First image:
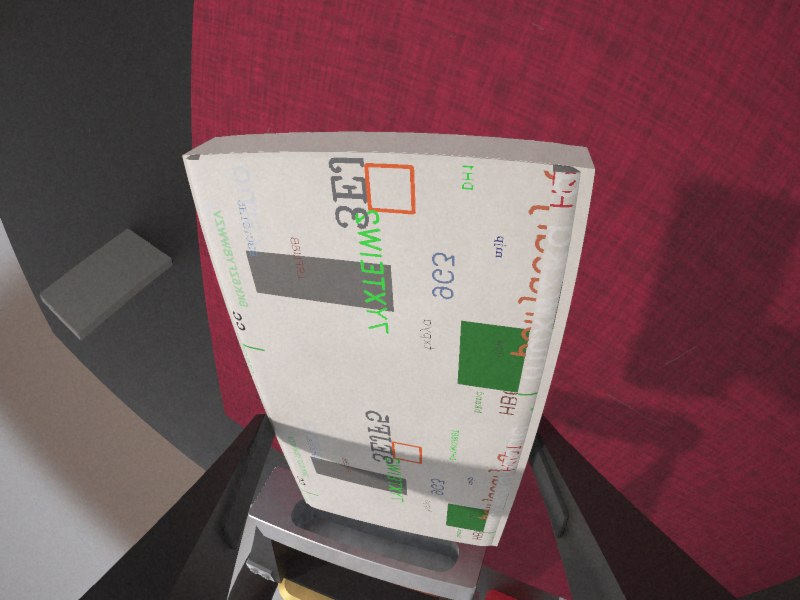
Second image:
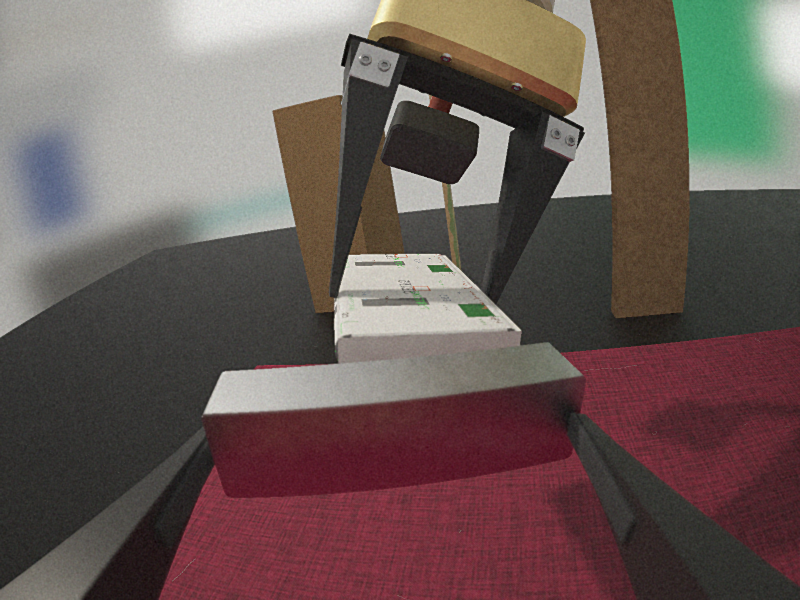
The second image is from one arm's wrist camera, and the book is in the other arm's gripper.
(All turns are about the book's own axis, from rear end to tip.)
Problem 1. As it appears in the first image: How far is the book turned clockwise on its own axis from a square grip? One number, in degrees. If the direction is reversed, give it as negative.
17.1
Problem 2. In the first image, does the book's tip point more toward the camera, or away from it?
away
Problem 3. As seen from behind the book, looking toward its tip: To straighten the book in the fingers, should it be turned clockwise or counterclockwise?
counterclockwise
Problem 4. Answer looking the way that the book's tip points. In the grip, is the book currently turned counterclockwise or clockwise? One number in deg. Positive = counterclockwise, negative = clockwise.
-17.1
